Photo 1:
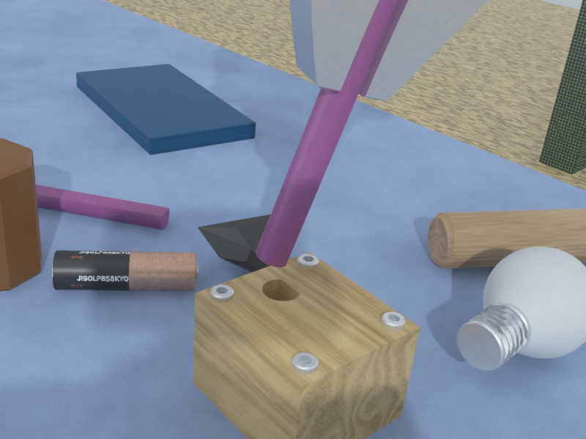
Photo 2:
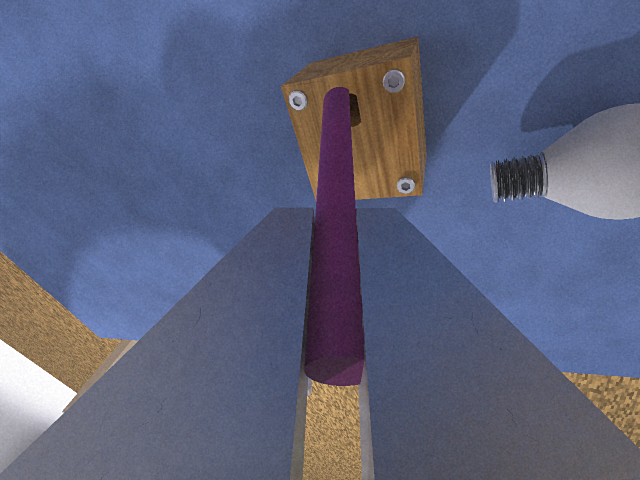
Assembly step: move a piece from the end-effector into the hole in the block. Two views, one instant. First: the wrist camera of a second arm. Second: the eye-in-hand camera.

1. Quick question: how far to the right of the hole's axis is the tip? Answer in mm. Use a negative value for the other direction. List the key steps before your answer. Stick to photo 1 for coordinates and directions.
Tip at [272, 257], hole at [281, 289]
Gap along the axis ≈ 8.6 mm
Pushed straight in, it lands at [269, 281]
Its miss has a component of 12.1 px to the left
Scale that way ≈ 3.34 px/mm
Offset = 12.1 / 3.34 = 3.6 mm
Answer: -3.6
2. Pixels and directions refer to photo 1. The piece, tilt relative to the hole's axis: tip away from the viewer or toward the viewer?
toward
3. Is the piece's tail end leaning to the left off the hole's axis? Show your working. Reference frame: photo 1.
Tip at [272, 257]
50 mm back along its center line: [334, 105]
If it were straight, that would be at [286, 95]
The difference has a component of 49.1 px to the right
At about 3.77 px/mm, that's 49.1 / 3.77 = 13.0 mm
Its tail end leans asin(13.0 / 50) = 15° that way, so its tip points to the left
Answer: no
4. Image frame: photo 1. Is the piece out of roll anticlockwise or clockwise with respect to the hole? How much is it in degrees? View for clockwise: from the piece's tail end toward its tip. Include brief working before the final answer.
Across its tip, its midline runs from [260, 256] to [283, 258]
Matched to the hole, that would run from [262, 258] to [281, 256]
So it's rolled about 15° clockwise
Answer: clockwise, 15°
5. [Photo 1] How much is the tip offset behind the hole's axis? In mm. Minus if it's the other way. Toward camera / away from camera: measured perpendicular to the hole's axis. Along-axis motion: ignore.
4.0
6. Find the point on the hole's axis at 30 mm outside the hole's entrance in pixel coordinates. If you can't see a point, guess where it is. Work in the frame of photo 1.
[289, 200]
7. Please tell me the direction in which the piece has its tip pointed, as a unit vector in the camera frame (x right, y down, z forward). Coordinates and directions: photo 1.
[-0.35, 0.84, 0.43]
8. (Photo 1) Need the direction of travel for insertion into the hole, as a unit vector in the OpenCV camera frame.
[-0.09, 0.88, 0.47]
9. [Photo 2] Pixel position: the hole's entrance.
[348, 110]
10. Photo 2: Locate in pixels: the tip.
[339, 103]
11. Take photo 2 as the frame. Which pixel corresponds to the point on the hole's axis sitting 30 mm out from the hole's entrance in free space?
[325, 148]
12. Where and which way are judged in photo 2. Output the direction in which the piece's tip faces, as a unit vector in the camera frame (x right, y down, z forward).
[0.04, -0.72, 0.69]
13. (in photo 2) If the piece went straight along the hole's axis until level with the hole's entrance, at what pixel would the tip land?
[345, 94]
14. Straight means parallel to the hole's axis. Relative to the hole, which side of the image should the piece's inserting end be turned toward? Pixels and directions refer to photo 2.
Right
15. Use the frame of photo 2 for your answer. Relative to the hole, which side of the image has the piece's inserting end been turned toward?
Left
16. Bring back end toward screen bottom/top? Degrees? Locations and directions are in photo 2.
Toward screen top, 5°
